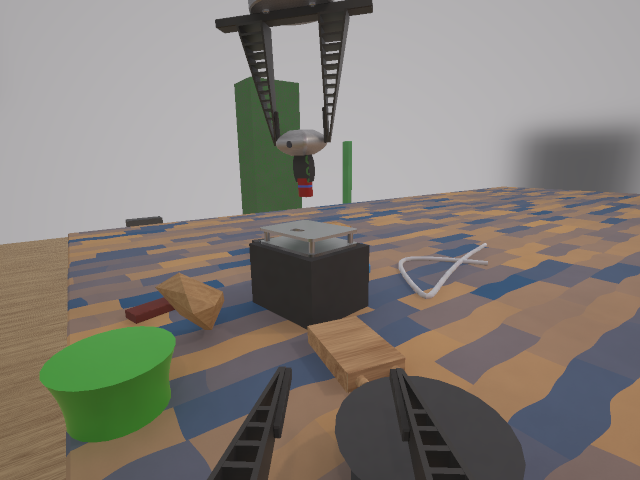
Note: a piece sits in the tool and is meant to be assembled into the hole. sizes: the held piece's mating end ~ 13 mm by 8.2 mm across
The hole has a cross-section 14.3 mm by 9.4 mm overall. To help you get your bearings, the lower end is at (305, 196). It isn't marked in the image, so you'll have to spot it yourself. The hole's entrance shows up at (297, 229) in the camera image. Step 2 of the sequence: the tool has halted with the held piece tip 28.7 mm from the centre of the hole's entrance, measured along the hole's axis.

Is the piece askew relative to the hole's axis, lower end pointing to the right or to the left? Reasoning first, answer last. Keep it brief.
Lower end at (305, 196)
50 mm back along its center line: (301, 133)
If it were straight, that would be at (304, 133)
The difference has a component of 3.3 px to the left
At about 1.25 px/mm, that's 3.3 / 1.25 = 2.6 mm
Its upper end leans asin(2.6 / 50) = 3° that way, so its lower end points to the right
Answer: Right

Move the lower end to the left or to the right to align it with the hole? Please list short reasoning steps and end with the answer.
Lower end at (305, 196), hole at (297, 229)
Gap along the axis ≈ 28.7 mm
Pushed straight in, it lands at (306, 230)
Its miss has a component of 9.4 px to the right
Scale that way ≈ 1.17 px/mm
Offset = 9.4 / 1.17 = 8.0 mm
Answer: Left

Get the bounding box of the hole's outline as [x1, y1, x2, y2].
[290, 228, 304, 231]

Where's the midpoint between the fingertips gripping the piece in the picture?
(302, 144)

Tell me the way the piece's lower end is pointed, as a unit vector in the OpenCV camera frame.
[0.06, 0.96, 0.27]

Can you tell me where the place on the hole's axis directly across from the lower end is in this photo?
(296, 196)
